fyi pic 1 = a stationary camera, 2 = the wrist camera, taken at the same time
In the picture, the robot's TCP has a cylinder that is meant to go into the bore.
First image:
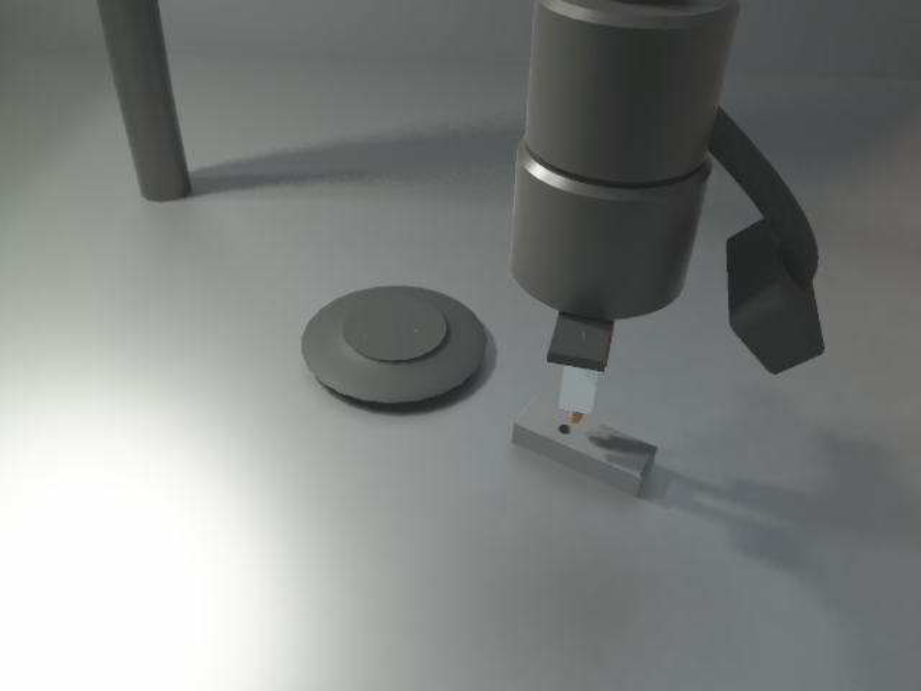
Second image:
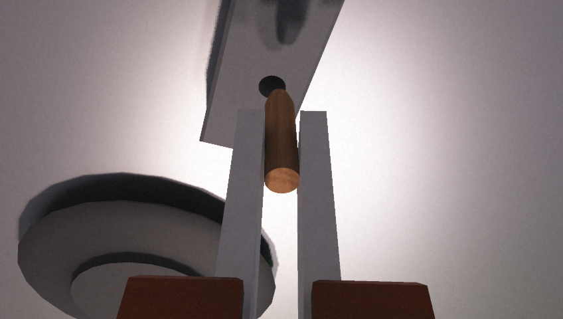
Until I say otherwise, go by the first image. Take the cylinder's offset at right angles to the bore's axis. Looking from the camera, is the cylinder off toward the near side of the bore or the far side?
Near side

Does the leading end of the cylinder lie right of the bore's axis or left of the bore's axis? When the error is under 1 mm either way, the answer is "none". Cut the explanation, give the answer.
Right

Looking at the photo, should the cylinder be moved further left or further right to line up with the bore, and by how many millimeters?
Further left, 4.0 mm
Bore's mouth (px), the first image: [565, 429]
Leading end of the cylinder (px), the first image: [574, 420]
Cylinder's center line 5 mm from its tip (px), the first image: [576, 413]
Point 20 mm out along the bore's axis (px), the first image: [569, 402]
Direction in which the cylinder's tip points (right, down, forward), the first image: [-0.05, 0.75, 0.66]
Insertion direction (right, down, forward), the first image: [-0.04, 0.78, 0.63]
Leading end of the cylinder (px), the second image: [279, 96]
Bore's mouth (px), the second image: [272, 87]
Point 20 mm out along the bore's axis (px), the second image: [269, 135]
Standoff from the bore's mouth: 10.2 mm
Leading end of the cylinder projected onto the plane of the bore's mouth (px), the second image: [279, 74]
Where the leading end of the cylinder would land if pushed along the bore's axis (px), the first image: [572, 433]

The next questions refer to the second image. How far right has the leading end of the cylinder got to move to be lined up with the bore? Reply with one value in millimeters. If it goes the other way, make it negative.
-1.9
